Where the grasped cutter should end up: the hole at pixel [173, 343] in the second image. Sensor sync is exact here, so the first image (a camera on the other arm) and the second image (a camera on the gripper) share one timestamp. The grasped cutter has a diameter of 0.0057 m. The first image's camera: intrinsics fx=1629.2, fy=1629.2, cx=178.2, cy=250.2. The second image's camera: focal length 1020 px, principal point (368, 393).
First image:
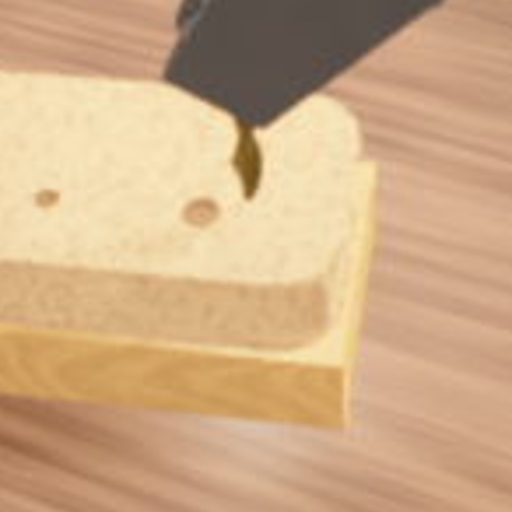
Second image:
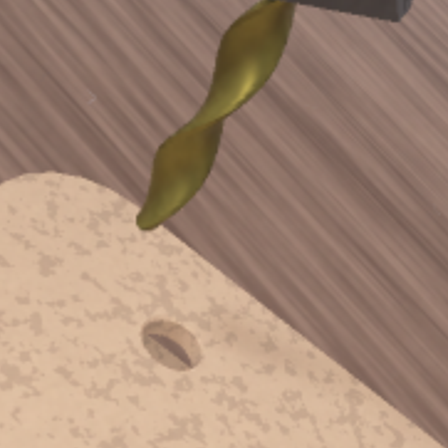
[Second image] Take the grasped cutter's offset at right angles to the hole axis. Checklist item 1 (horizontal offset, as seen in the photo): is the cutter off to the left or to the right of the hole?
Left
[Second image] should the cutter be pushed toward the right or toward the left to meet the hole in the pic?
toward the right
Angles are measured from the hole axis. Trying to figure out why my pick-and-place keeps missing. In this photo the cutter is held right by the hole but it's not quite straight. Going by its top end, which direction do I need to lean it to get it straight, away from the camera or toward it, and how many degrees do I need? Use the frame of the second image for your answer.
Toward the camera, 4.6°
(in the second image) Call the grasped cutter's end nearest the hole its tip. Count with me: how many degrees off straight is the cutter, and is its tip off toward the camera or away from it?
4.6 degrees, toward the camera.
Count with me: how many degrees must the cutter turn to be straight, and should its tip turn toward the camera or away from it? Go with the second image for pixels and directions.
4.6 degrees, away from the camera.
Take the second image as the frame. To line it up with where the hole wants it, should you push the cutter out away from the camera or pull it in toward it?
Pull in
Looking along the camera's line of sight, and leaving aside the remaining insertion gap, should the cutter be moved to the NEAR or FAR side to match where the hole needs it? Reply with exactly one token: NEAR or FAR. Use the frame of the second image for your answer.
NEAR
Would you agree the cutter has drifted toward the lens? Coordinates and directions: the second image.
No
